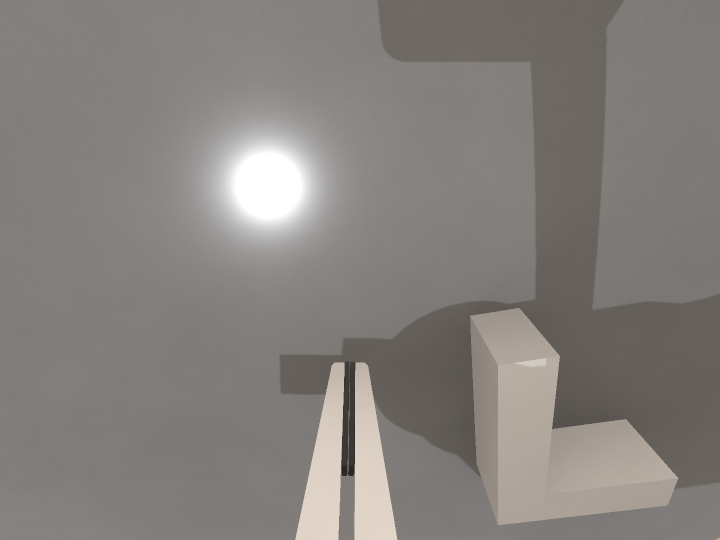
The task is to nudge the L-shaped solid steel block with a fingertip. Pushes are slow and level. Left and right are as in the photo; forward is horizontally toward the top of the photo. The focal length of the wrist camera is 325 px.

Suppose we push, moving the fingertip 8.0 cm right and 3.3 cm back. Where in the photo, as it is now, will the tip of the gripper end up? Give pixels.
(562, 433)

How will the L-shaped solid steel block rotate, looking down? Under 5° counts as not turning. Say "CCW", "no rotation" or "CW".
CW
